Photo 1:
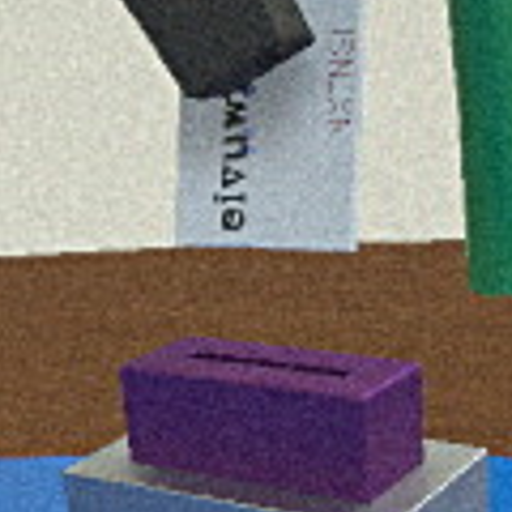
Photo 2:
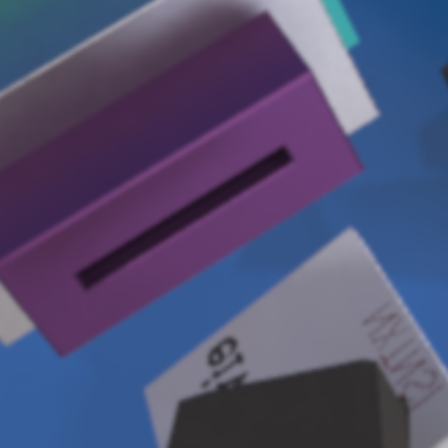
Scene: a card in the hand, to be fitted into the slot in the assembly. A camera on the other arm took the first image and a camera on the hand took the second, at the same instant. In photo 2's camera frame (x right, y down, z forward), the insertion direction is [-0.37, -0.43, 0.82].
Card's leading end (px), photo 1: (263, 248)
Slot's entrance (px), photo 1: (266, 362)
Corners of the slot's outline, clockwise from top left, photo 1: (184, 356), (195, 351), (354, 370), (344, 376)
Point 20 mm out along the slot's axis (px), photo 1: (254, 210)
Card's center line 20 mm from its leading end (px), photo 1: (268, 89)
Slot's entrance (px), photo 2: (185, 218)
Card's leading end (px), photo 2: (254, 314)
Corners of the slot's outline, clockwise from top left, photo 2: (74, 275), (284, 146), (294, 163), (86, 291)
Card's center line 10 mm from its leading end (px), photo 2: (278, 370)
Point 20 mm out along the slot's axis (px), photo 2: (250, 347)
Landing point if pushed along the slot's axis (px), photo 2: (204, 217)
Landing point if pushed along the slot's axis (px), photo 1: (272, 366)

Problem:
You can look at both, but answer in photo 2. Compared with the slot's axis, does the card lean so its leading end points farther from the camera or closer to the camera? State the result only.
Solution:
Farther

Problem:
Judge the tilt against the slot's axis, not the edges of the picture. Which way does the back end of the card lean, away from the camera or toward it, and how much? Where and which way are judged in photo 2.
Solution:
Toward the camera, 13 degrees.

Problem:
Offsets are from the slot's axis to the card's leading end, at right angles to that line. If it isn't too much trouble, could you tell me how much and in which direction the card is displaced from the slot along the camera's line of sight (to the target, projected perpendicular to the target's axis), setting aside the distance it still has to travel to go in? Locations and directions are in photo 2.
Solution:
1 mm away from the camera

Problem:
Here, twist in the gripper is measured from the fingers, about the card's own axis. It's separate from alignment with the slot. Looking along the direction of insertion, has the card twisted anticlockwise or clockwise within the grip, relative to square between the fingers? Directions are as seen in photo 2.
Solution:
anticlockwise

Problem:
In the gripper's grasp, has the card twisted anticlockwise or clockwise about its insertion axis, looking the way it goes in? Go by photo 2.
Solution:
Anticlockwise

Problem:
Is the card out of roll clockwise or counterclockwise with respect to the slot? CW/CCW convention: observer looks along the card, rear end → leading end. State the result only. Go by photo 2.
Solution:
Counterclockwise

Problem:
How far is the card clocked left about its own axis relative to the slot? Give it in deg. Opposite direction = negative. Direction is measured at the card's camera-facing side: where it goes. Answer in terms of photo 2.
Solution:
8

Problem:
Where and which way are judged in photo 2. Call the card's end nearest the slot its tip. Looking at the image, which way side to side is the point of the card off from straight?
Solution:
Right

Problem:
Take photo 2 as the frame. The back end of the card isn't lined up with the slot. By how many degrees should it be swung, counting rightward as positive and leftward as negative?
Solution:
+2°

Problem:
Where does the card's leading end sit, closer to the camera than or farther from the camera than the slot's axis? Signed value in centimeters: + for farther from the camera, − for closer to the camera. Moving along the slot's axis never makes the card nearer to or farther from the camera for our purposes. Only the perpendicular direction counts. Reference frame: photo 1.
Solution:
-0.2

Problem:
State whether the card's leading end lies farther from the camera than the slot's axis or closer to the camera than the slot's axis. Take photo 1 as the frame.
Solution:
Closer
